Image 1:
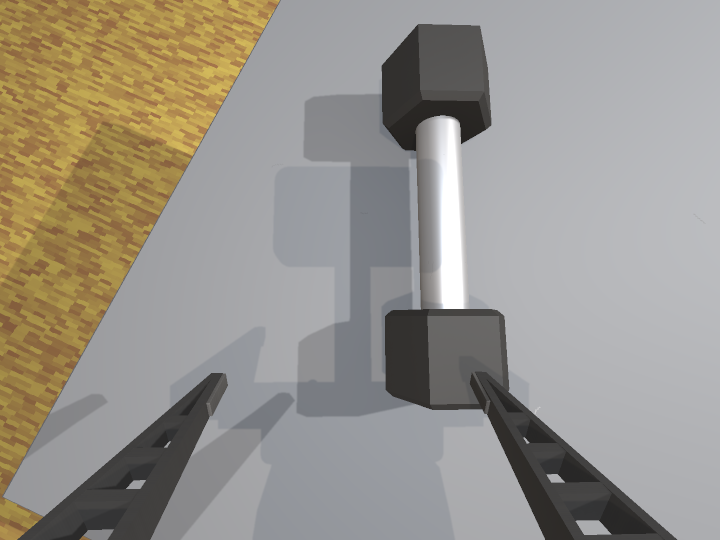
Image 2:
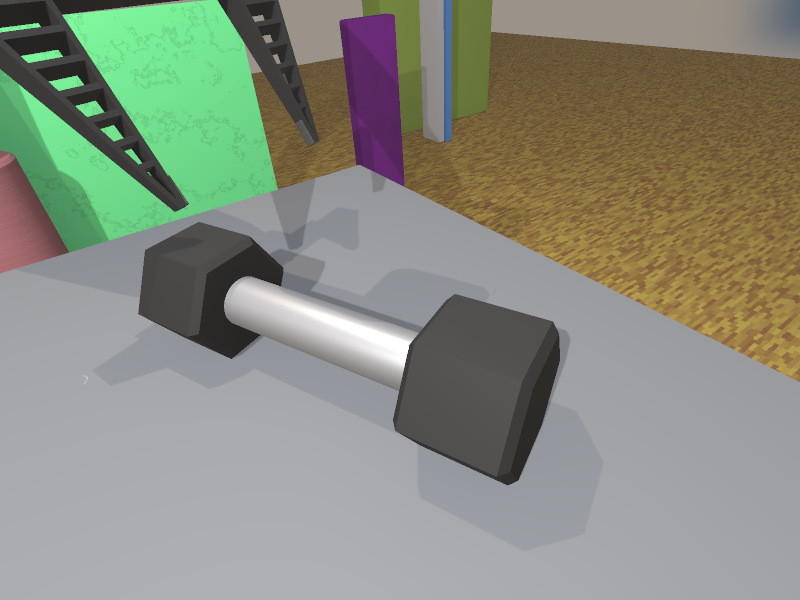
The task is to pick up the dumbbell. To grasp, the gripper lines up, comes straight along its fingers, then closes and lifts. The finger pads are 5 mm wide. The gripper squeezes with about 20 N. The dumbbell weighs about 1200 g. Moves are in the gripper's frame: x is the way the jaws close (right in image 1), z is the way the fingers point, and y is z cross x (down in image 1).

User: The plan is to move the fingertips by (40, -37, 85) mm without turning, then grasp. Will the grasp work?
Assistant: Yes.
